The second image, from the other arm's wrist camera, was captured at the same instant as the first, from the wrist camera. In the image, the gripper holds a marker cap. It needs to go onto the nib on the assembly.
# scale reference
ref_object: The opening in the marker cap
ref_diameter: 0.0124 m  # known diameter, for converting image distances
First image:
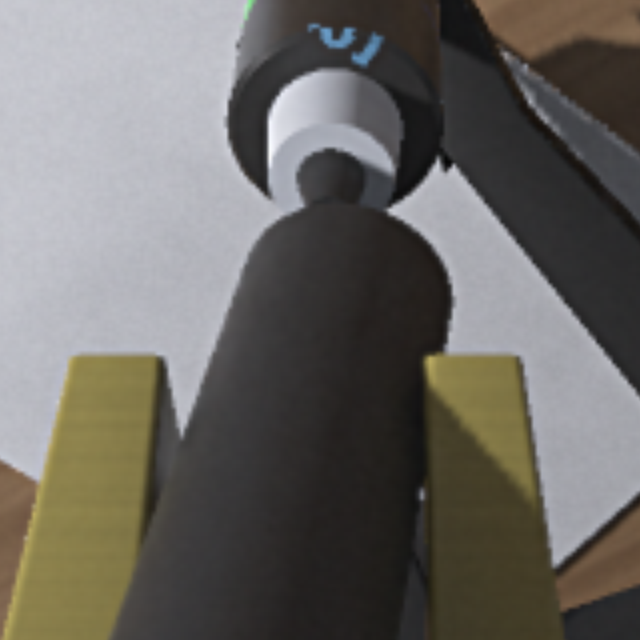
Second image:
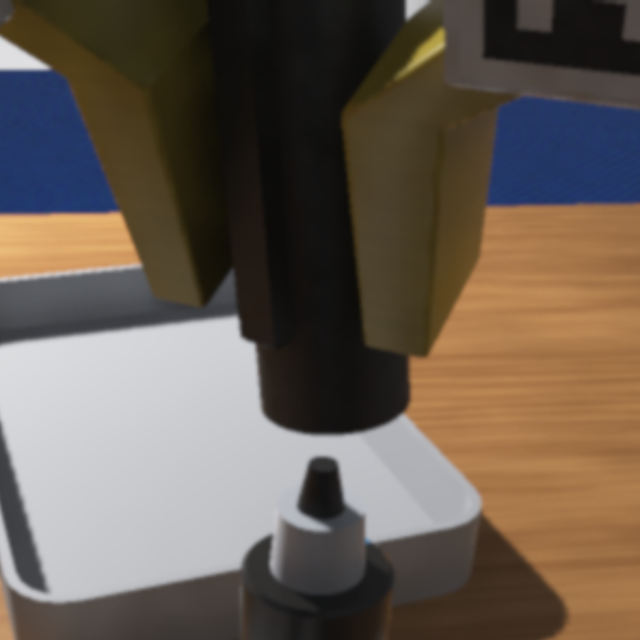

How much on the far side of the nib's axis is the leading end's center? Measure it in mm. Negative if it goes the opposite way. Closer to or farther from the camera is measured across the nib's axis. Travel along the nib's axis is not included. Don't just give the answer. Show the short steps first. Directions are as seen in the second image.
The second image: leading end at [335, 403], nib at [323, 463]
The first image: leading end at [347, 293], nib at [328, 215]
Let g be the gap along the axis, d the offset away from the second image's camera, and s the offset to the right in the second image
s ≈ 0.9 mm
In the second image it looks 6.2 mm out along the axis: 0.86 g + 0.51 d = 6.2
In the first image it looks 5.5 mm out along the axis: 0.51 g - 0.76 d - 0.4 s = 5.5
Solving: g = 8.4 mm, d = -2.1 mm
So: -2.1
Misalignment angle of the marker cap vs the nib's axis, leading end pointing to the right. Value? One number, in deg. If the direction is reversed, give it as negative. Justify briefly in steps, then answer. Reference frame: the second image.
Leading end at [335, 403]
30 mm back along its center line: [319, 92]
If it were straight, that would be at [354, 94]
The difference has a component of 35.5 px to the left
At about 11.48 px/mm, that's 35.5 / 11.48 = 3.1 mm
Its rear end leans asin(3.1 / 30) = 6° that way, so its leading end points to the right
So: 6
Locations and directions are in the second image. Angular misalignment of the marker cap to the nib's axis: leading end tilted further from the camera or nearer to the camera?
Nearer
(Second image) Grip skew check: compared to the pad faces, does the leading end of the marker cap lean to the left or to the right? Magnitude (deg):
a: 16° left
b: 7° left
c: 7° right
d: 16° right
c
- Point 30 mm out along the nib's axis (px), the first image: [311, 464]
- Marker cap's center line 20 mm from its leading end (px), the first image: [302, 465]
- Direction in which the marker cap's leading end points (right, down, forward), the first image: [0.11, -0.52, 0.85]
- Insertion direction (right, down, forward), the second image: [-0.02, 0.83, 0.56]
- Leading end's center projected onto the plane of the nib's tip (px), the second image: [331, 473]
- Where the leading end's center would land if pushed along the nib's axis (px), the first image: [350, 232]
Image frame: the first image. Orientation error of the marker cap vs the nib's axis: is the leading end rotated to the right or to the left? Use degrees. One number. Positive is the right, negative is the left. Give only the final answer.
7
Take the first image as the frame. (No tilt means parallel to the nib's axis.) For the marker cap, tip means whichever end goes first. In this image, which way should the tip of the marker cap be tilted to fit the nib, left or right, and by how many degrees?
Left, 7 degrees
